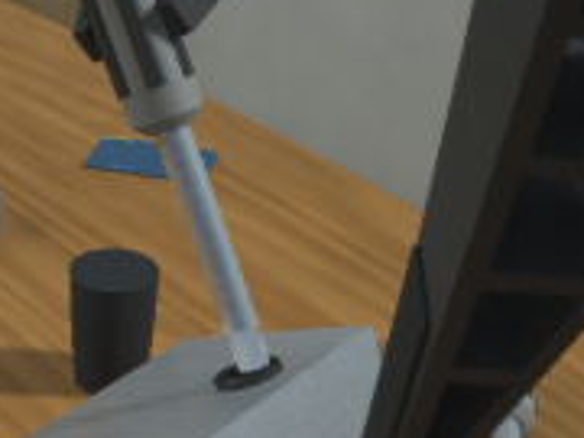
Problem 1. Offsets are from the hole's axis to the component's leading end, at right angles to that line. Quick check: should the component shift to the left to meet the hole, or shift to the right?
It should shift to the left.
